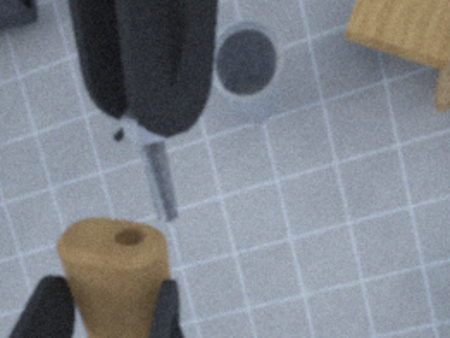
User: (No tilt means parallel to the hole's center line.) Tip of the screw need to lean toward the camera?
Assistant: Yes
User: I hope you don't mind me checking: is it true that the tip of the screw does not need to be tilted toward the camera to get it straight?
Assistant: No
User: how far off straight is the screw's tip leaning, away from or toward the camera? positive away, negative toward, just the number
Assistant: +4°
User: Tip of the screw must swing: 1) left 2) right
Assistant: 1
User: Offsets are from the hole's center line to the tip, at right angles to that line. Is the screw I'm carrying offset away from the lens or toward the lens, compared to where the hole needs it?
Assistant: It's offset away from the lens.
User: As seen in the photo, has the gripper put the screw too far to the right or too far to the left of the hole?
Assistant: It has put it too far to the right.
